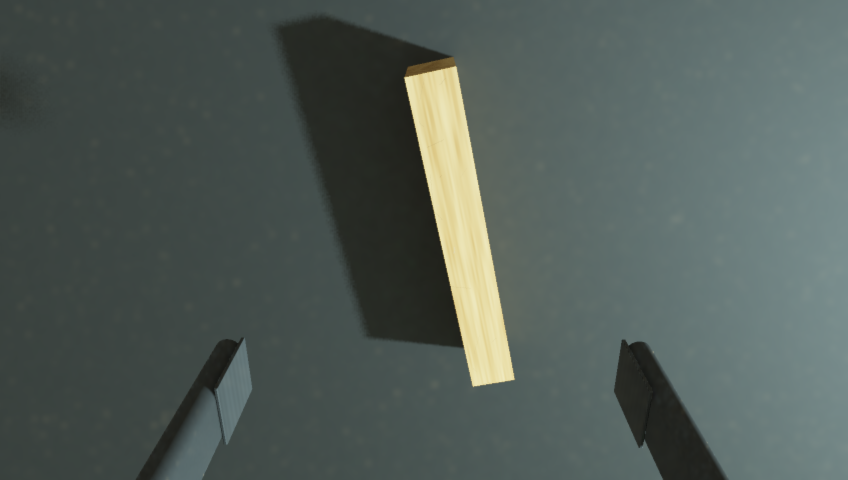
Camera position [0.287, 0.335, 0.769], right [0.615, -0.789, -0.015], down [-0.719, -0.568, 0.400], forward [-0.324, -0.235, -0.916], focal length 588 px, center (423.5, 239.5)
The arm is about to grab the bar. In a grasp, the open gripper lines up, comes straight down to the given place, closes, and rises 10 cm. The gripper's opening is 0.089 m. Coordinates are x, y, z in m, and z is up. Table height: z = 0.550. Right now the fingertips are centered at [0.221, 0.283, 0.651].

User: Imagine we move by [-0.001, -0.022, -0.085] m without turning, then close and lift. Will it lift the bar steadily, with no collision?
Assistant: Yes

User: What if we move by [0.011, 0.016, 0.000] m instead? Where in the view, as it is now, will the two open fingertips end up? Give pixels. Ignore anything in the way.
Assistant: [213, 295] and [601, 297]
